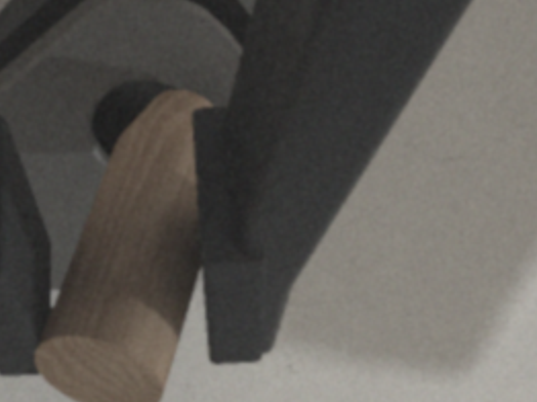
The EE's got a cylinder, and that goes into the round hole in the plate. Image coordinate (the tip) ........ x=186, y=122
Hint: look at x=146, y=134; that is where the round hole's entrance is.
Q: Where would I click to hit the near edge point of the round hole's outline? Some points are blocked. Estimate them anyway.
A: x=144, y=83
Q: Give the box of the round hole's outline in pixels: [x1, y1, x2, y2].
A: [91, 83, 201, 181]
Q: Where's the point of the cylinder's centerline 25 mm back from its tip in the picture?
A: x=150, y=228
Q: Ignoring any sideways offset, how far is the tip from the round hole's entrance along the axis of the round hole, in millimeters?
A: 2.2 mm
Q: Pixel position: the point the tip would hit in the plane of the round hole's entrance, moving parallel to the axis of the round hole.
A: x=186, y=114
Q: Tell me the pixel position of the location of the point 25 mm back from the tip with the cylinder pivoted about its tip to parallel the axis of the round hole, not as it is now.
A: x=191, y=213
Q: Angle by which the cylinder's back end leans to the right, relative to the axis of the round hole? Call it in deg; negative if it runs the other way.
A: -15
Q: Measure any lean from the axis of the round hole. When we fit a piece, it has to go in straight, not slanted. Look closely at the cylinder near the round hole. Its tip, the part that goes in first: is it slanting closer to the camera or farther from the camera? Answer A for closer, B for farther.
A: A
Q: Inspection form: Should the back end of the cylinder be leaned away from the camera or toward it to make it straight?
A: The back end should be leaned 9° toward the camera.
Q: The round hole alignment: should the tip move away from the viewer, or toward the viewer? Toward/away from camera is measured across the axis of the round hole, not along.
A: Away
